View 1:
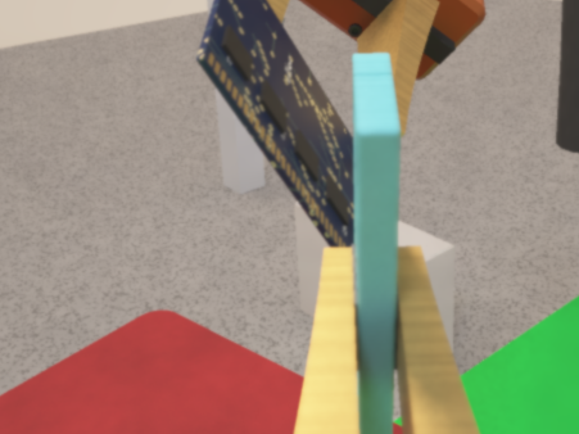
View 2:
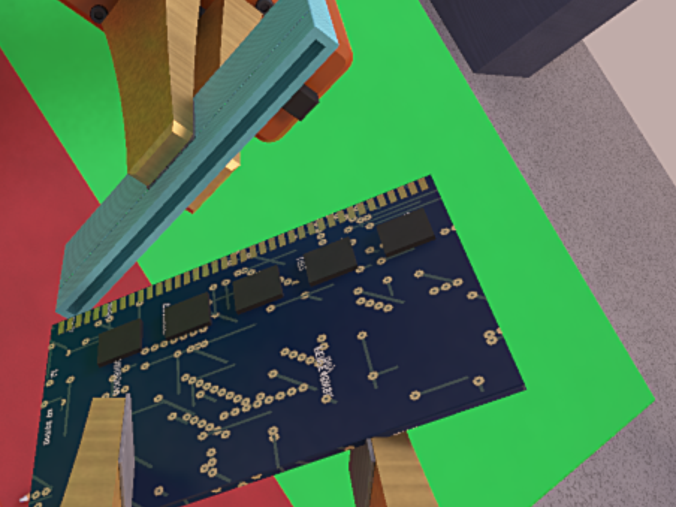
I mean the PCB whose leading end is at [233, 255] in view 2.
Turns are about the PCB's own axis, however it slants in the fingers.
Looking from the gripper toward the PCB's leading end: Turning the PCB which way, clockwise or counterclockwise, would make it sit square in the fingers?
Clockwise
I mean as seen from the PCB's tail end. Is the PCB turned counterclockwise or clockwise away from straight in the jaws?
Counterclockwise
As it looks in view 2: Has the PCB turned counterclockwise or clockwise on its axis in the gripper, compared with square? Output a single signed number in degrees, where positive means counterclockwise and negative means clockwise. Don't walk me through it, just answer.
+25
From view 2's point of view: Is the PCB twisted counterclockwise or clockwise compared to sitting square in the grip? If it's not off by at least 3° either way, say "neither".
Counterclockwise
